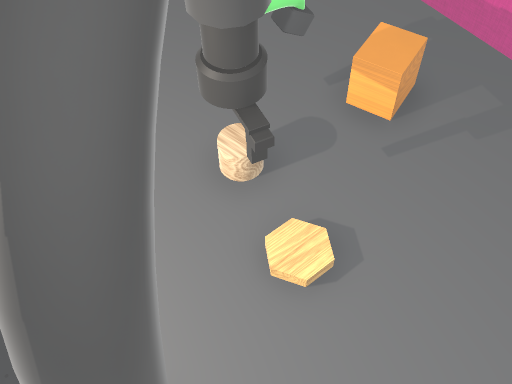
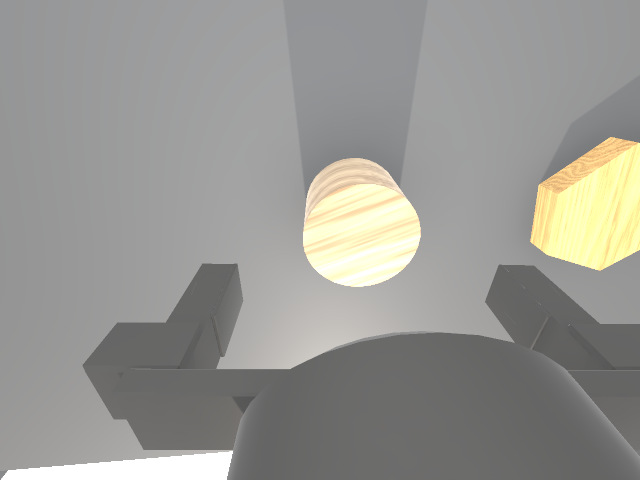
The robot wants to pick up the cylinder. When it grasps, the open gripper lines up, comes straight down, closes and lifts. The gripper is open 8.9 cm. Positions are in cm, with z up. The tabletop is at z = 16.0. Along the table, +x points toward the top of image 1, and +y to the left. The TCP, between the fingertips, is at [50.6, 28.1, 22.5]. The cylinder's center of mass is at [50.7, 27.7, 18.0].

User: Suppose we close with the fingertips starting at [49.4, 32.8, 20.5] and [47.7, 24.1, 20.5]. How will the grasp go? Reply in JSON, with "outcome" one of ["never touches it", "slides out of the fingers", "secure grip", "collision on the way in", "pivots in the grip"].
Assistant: {"outcome": "never touches it"}
